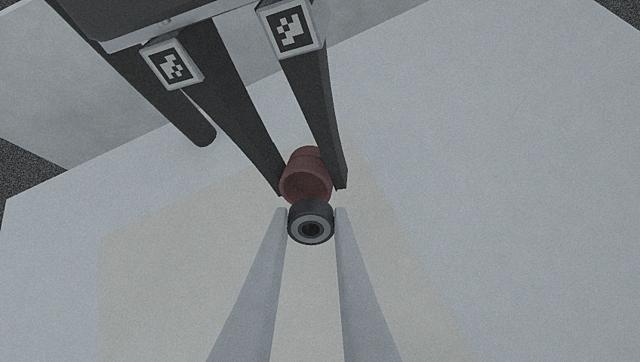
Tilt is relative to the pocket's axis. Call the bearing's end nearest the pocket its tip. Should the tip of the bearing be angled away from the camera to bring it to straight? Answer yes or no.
no

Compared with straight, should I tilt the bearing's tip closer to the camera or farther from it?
Closer to the camera.

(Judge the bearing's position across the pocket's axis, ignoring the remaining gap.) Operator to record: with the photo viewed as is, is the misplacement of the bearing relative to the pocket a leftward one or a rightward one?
Rightward

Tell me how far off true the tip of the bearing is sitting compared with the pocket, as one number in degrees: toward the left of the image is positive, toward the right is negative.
9.4°

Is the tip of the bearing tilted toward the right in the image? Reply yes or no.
no

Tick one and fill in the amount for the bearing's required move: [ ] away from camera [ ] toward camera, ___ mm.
Toward camera, 4.7 mm

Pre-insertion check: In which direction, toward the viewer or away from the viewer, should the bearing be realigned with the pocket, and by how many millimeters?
Toward the viewer, 4.7 mm

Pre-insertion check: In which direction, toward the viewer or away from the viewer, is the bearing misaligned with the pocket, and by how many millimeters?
Away from the viewer, 4.7 mm
